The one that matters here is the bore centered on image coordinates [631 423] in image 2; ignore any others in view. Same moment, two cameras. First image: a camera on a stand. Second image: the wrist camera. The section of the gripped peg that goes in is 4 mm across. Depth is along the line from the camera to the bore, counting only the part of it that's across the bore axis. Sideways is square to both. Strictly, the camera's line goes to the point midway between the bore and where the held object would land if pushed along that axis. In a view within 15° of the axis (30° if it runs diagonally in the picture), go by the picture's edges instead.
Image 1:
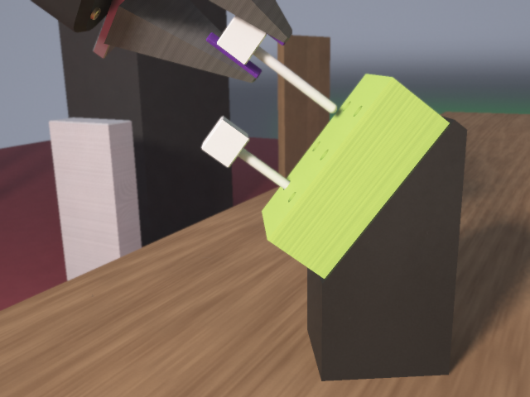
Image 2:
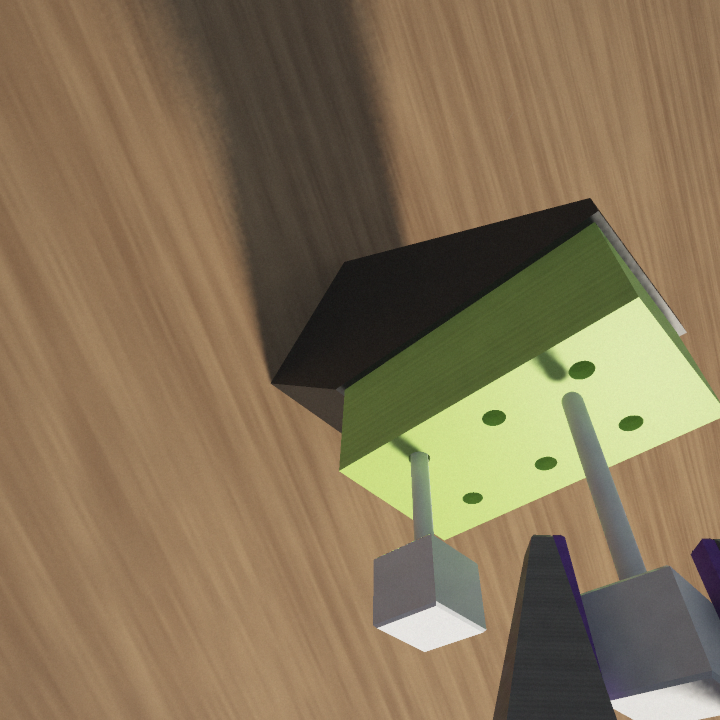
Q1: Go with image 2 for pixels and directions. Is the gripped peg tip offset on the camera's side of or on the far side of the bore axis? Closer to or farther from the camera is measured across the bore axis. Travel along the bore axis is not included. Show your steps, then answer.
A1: Image 2: leading end at (569, 394), bore at (631, 423)
Image 1: leading end at (336, 111), bore at (357, 111)
Let g be the gap along the axis, d the offset away from image 2's camera, and s the offset to the right in image 2
s ≈ -8.8 mm
In image 2 it looks -8.7 mm out along the axis: 0.79 g + 0.62 d + 0.03 s = -8.7
In image 1 it looks 6.9 mm out along the axis: 0.97 g - 0.23 d - 0.04 s = 6.9
Solving: g = 2.7 mm, d = -17.1 mm
Final answer: Camera's side

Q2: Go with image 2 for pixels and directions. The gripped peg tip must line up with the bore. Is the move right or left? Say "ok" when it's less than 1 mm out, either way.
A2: Right

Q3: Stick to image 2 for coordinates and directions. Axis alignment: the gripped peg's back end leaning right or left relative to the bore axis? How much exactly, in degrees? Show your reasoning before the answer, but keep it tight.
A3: Leading end at (569, 394)
50 mm back along its center line: (665, 669)
If it were straight, that would be at (665, 668)
The difference has a component of 0.7 px left
At about 8.27 px/mm, that's 0.7 / 8.27 = 0.1 mm
Its back end leans asin(0.1 / 50) = 0° that way
Final answer: 0°
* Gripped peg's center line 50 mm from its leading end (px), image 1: (235, 34)
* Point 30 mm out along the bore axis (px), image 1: (294, 61)
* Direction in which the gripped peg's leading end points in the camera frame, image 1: [0.80, 0.56, 0.20]
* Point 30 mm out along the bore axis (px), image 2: (688, 554)
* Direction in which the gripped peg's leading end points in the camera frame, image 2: [0.03, -0.67, 0.74]
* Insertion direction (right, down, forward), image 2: [0.03, -0.66, 0.75]
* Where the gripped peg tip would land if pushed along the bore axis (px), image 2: (566, 385)
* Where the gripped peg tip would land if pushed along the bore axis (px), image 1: (341, 115)

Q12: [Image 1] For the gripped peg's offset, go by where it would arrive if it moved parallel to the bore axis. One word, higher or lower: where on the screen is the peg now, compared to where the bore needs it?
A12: lower

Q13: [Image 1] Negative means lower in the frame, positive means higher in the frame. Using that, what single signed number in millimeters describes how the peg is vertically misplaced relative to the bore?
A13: -5.1 mm
